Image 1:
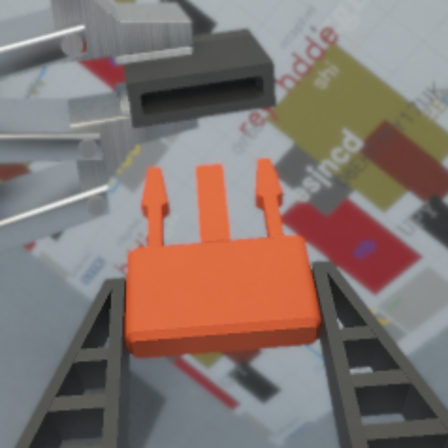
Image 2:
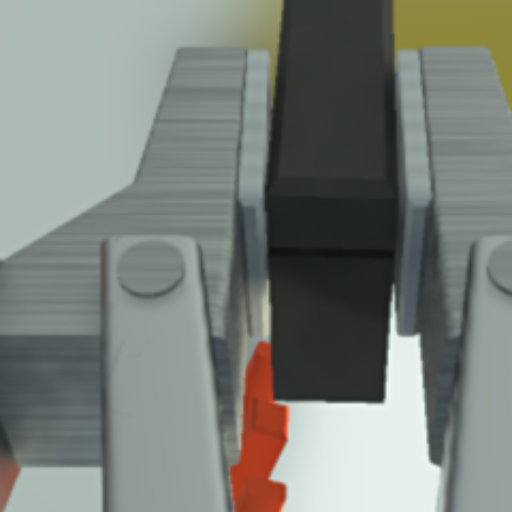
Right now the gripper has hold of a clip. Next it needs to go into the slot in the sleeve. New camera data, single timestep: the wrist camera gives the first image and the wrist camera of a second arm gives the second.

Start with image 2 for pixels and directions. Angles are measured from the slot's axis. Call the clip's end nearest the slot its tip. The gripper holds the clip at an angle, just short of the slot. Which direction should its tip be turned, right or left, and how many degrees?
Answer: Left, 19 degrees

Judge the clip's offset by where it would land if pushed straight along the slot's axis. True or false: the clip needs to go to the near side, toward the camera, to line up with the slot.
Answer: False

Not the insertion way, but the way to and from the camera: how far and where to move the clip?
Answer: 2.2 mm farther from the camera

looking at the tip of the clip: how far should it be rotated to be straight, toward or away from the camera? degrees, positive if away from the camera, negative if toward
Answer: -6°

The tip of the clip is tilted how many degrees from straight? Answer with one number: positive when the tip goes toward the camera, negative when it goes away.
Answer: -6°

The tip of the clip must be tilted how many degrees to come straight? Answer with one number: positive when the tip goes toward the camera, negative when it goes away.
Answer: +6°

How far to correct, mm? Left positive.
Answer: -6.8 mm
